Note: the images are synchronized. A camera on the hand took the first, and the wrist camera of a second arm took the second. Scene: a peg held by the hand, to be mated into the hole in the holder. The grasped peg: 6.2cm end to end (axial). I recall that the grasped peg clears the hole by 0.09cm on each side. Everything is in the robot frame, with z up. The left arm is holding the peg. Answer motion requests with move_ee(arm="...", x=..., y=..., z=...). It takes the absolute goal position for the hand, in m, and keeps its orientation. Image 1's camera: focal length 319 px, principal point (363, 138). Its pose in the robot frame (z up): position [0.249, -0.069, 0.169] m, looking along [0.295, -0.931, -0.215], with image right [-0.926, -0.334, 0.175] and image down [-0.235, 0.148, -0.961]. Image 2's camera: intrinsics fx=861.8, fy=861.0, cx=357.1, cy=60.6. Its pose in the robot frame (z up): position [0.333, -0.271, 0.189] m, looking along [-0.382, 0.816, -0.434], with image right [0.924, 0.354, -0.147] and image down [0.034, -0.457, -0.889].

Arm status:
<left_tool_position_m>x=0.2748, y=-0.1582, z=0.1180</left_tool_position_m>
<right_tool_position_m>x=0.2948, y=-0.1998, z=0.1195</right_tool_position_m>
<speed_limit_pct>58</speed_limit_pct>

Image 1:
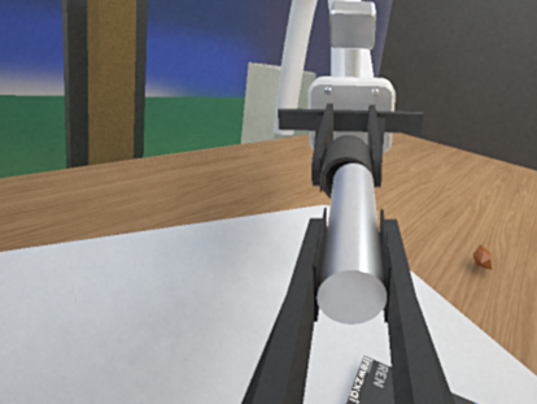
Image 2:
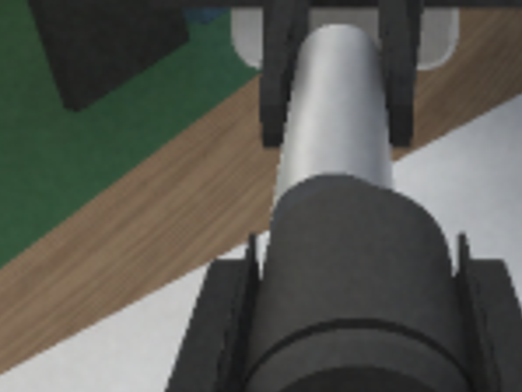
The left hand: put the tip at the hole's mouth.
move_ee(arm="left", x=0.2792, y=-0.1619, z=0.1160)

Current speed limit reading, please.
58%

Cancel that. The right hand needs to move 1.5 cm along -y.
move_ee(arm="right", x=0.2948, y=-0.2148, z=0.1195)
